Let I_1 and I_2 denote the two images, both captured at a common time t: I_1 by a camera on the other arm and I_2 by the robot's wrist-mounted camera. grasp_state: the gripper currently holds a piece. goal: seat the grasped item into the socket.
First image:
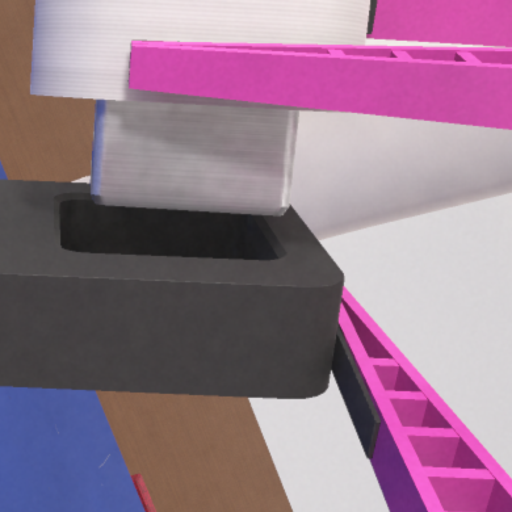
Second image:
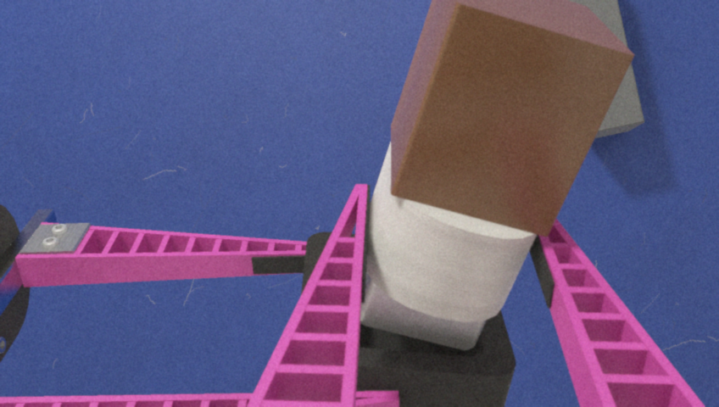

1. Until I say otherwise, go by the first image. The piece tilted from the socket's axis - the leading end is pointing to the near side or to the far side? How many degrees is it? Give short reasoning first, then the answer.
Leading end at [181, 200]
20 mm back along its center line: [192, 71]
If it were straight, that would be at [193, 73]
The difference has a component of 3.1 px to the far side
At about 0.97 px/mm, that's 3.1 / 0.97 = 3.2 mm
Its back end leans asin(3.2 / 20) = 9° that way, so its leading end points to the near side
Answer: near side, 9°
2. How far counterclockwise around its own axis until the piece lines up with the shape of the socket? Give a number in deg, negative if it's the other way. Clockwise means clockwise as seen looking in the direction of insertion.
3
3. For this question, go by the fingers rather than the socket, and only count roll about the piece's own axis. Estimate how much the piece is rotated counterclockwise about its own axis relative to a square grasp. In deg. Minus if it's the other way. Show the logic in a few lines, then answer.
Across its leading end, its midline runs from [94, 195] to [270, 206]
Square in the fingers, that would run from [94, 195] to [269, 206]
So it's rolled about 0°
Answer: 0
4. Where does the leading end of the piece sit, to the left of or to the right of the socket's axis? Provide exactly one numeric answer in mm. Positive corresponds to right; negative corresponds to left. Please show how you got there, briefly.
Leading end at [181, 200], socket at [162, 223]
Gap along the axis ≈ 3.8 mm
Pushed straight in, it lands at [179, 224]
Its miss has a component of 17.5 px right
Scale that way ≈ 6.34 px/mm
Offset = 17.5 / 6.34 = 2.8 mm
Answer: 2.8
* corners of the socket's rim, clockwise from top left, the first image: [59, 193], [247, 200], [284, 259], [61, 249]
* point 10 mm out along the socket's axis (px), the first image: [167, 161]
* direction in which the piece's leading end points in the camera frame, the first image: [-0.06, 0.98, 0.20]
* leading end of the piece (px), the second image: [412, 302]
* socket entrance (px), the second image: [409, 307]
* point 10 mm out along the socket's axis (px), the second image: [415, 275]
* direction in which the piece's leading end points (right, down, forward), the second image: [-0.27, 0.84, 0.47]
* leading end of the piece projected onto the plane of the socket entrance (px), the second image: [410, 314]
